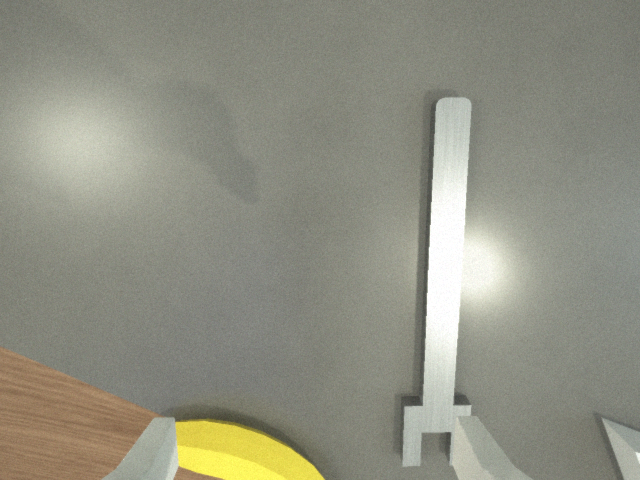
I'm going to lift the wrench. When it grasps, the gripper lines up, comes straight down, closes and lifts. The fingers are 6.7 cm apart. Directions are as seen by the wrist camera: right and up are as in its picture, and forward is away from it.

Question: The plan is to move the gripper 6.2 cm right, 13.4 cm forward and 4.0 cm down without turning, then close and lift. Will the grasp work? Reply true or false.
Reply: true
